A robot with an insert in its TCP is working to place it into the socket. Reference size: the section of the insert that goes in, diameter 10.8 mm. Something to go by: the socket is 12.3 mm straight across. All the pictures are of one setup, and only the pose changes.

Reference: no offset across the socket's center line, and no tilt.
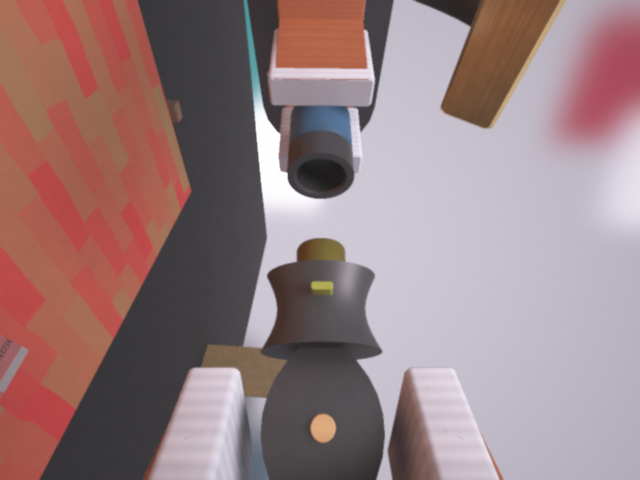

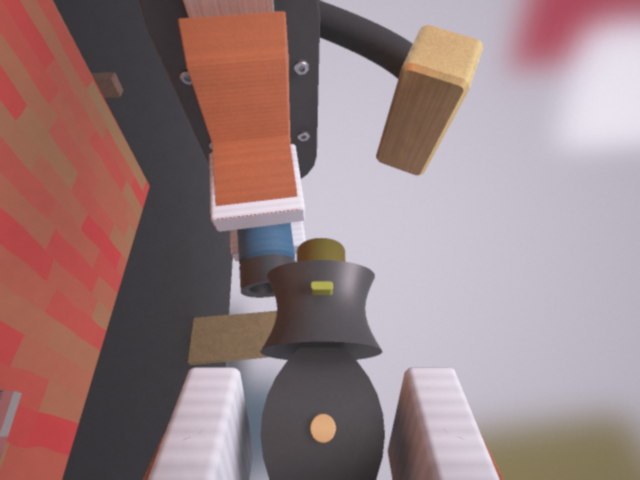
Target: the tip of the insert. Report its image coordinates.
[320, 249]

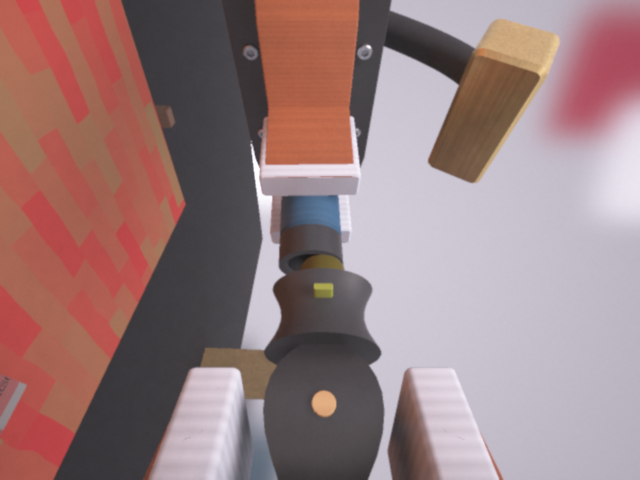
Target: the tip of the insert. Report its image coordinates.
[322, 269]

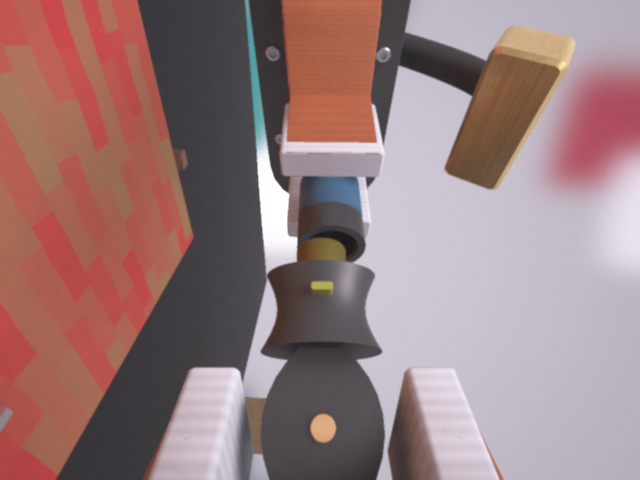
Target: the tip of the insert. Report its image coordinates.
[320, 249]

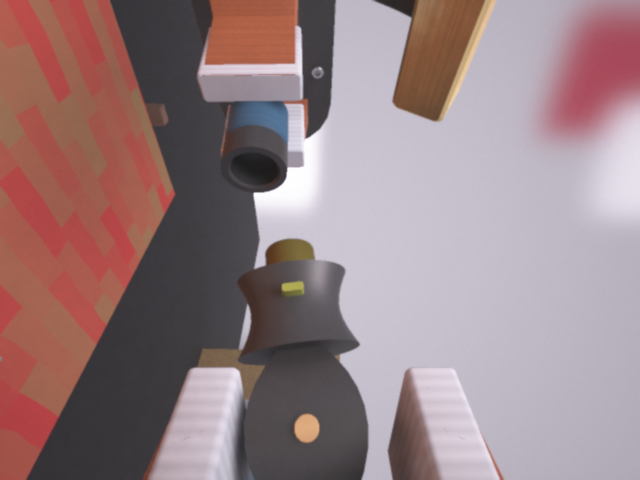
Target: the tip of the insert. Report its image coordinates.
[289, 250]

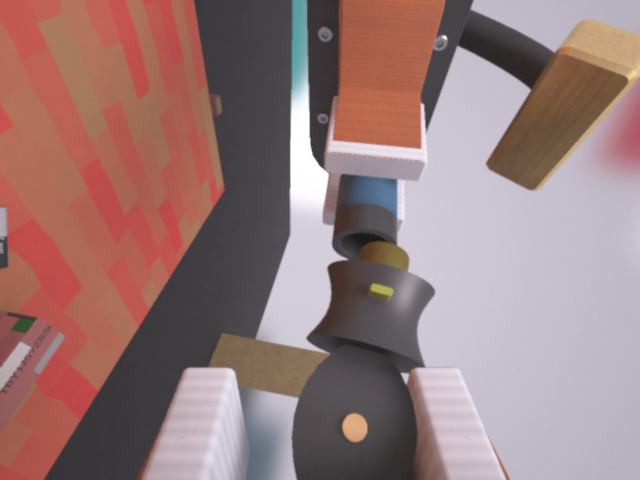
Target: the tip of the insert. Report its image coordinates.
[384, 254]

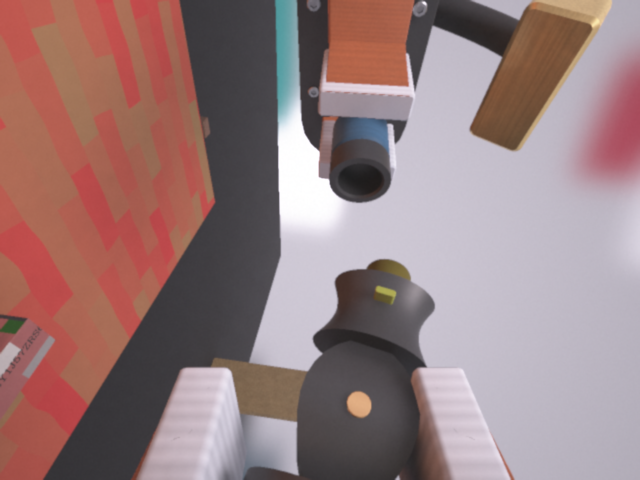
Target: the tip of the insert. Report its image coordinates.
[388, 274]

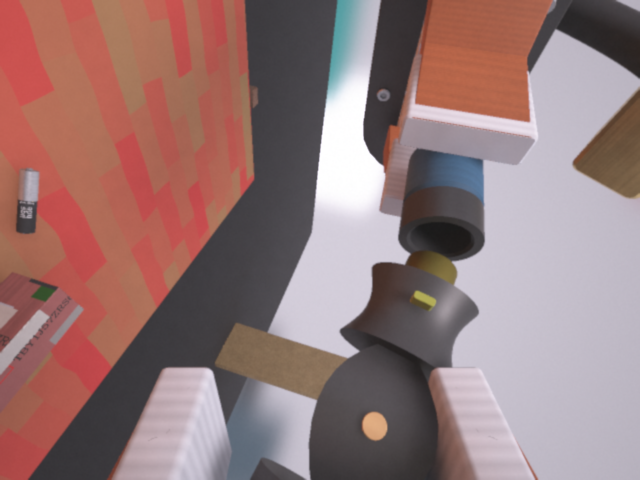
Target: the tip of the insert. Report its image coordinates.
[432, 265]
